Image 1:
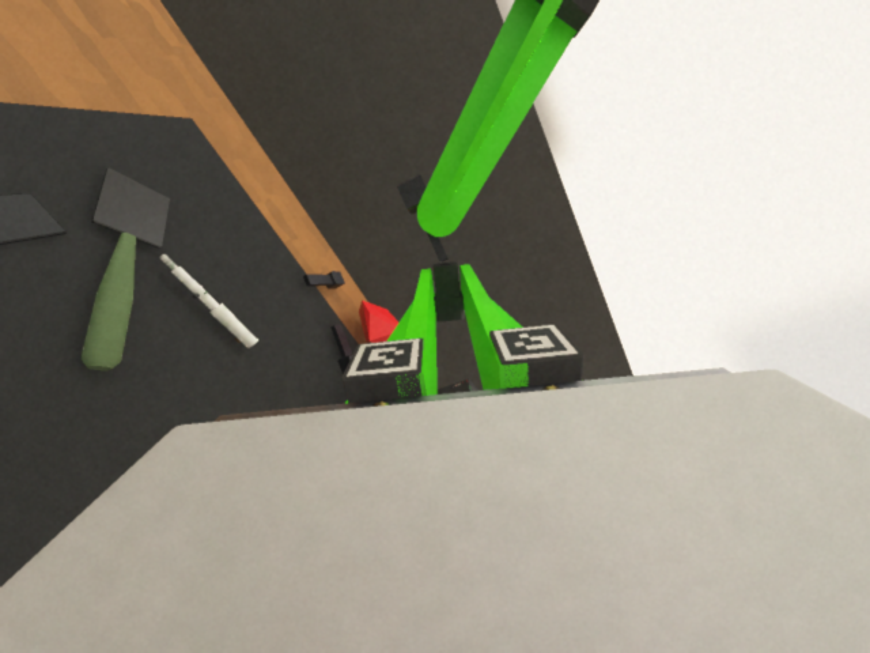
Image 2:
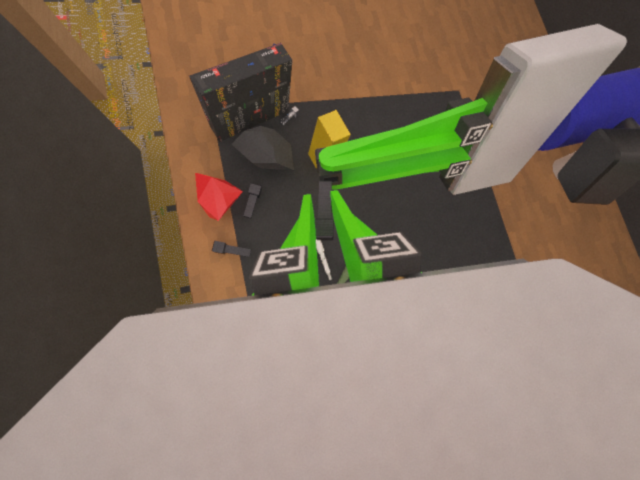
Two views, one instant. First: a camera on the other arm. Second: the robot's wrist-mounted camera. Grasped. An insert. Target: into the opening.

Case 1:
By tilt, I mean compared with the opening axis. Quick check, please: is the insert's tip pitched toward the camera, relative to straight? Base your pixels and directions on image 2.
Yes
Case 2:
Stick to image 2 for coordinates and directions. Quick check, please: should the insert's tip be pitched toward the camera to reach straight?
No
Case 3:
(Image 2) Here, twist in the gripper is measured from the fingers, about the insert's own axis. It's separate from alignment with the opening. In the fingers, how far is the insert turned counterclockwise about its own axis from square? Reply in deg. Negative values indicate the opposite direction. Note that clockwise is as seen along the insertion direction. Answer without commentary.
2
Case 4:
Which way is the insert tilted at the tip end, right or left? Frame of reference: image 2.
Right
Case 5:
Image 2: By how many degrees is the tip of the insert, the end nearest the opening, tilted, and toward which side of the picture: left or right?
8° to the right
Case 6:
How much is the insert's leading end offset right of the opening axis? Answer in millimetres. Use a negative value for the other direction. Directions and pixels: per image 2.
-5
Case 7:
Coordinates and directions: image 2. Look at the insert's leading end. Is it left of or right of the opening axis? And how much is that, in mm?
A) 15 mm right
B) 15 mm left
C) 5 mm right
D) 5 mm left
D
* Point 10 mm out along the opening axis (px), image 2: x=332, y=189
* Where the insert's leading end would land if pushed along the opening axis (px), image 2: x=325, y=181
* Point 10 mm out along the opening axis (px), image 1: x=443, y=245
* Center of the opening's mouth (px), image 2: x=331, y=180
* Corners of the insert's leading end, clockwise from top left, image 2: x=319, y=181, x=331, y=181, x=331, y=184, x=319, y=184
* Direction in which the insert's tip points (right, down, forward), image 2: [0.03, -0.98, 0.19]
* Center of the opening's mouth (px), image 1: x=445, y=264
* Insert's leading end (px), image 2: x=325, y=182
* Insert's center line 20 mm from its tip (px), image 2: x=324, y=206
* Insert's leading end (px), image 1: x=444, y=260
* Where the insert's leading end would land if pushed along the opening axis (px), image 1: x=444, y=263
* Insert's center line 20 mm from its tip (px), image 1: x=429, y=226
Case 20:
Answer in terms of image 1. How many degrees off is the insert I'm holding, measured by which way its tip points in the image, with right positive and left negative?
18°
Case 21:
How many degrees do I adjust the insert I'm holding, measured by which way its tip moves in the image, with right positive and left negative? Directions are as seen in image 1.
-18°
